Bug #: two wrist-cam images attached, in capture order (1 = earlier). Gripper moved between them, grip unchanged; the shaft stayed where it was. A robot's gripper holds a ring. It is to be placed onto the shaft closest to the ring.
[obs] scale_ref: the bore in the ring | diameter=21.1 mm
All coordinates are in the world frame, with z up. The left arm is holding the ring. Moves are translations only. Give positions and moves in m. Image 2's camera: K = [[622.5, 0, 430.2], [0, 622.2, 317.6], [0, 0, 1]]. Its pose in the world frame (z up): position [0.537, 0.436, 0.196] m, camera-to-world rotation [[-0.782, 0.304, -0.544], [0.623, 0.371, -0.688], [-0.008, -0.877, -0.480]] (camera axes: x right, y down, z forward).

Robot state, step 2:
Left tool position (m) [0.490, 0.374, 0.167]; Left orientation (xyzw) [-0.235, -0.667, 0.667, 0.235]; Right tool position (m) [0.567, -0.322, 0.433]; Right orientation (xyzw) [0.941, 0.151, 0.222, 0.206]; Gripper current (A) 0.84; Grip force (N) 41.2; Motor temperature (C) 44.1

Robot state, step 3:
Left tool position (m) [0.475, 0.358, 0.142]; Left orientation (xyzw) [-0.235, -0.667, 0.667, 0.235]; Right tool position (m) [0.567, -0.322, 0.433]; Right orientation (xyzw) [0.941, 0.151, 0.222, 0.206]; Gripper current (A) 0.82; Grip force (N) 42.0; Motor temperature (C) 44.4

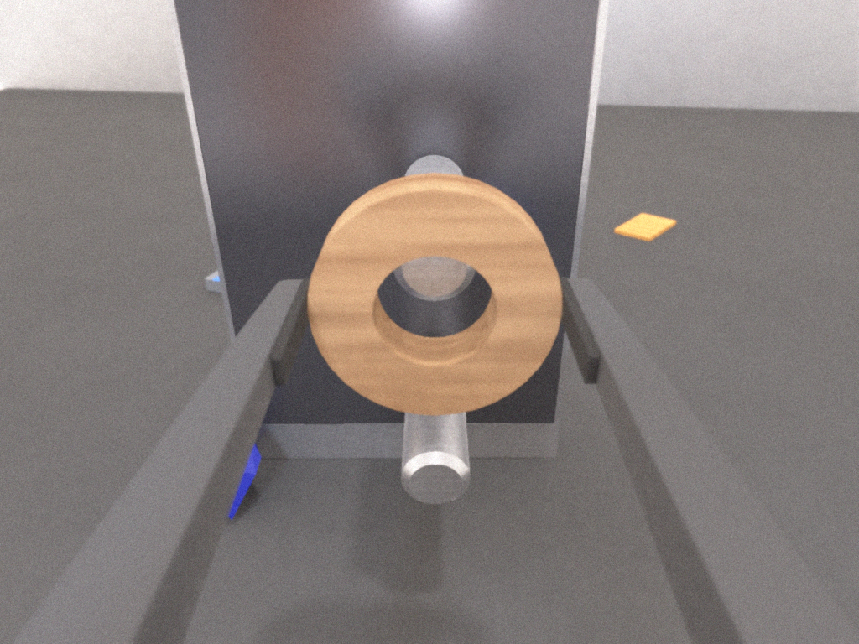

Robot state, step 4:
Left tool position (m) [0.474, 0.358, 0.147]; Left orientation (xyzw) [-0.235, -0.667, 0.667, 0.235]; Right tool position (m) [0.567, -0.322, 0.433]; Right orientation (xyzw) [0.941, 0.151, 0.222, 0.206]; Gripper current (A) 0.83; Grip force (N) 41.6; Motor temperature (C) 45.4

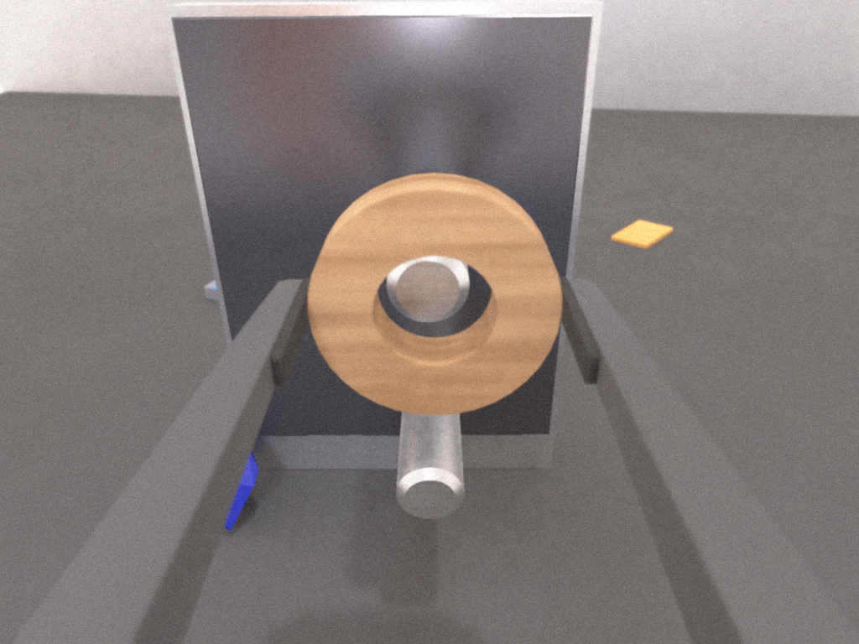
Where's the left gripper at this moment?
[0.474, 0.358, 0.147]
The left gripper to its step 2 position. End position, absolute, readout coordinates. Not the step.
[0.490, 0.374, 0.167]
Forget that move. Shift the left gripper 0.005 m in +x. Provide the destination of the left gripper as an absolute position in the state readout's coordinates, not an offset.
[0.479, 0.358, 0.147]
